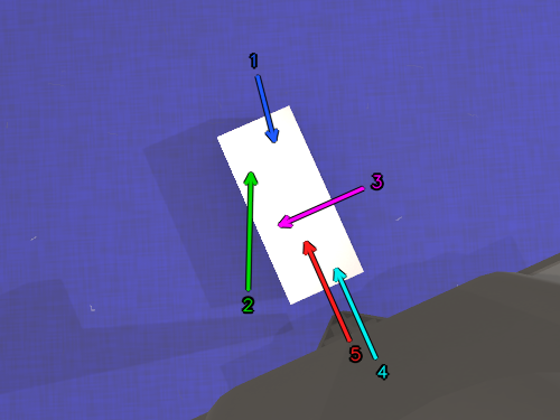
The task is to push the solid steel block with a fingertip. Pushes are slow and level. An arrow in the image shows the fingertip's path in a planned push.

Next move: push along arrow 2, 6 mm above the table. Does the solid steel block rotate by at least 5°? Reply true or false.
true

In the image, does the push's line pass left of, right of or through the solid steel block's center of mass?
Left of it

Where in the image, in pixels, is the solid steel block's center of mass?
(289, 204)

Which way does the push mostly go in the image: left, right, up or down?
up

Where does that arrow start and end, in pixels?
From (248, 289) to (250, 174)
